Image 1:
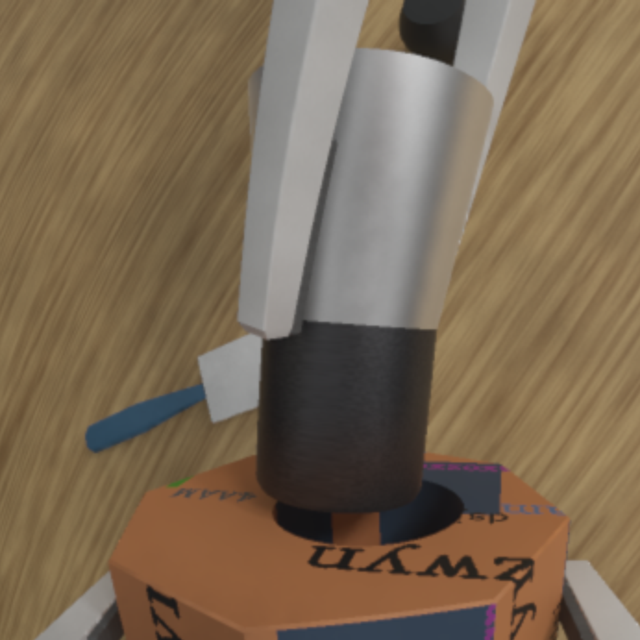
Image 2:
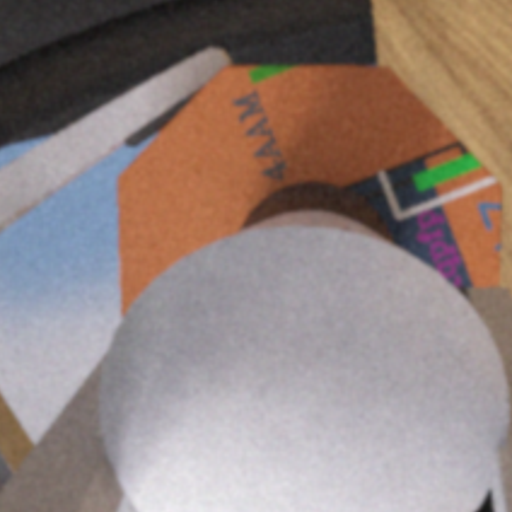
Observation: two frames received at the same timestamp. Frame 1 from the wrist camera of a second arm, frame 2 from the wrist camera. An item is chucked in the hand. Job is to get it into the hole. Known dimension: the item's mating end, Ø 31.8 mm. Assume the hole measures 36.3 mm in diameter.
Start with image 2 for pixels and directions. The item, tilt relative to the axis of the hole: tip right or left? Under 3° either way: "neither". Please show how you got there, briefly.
Tip at (314, 258)
50 mm back along its center line: (308, 348)
If it were straight, that would be at (273, 324)
The difference has a component of 33.5 px right
At about 7.19 px/mm, that's 33.5 / 7.19 = 4.7 mm
Its rear end leans asin(4.7 / 50) = 5° that way, so its tip points left
=> left
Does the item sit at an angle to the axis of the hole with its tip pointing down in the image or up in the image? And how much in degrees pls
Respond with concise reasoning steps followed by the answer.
Tip at (314, 258)
50 mm back along its center line: (308, 348)
If it were straight, that would be at (273, 324)
The difference has a component of 24.0 px down in the image
At about 6.91 px/mm, that's 24.0 / 6.91 = 3.5 mm
Its rear end leans asin(3.5 / 50) = 4° that way, so its tip points up in the image
=> 4° up
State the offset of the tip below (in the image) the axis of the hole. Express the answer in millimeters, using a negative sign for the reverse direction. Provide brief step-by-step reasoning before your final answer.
Tip at (314, 258), hole at (319, 286)
Gap along the axis ≈ 2.9 mm
Pushed straight in, it lands at (316, 255)
Its miss has a component of 30.9 px up in the image
Scale that way ≈ 4.77 px/mm
Offset = 30.9 / 4.77 = 6.5 mm
=> -6.5
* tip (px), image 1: (338, 486)
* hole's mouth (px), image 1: (367, 505)
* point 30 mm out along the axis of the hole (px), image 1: (362, 345)
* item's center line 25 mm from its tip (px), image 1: (347, 356)
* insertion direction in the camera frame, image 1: [0.02, 0.96, 0.27]
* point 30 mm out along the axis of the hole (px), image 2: (300, 325)
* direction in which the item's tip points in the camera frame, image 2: [-0.07, -0.11, 0.99]
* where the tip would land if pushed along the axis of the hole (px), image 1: (338, 500)
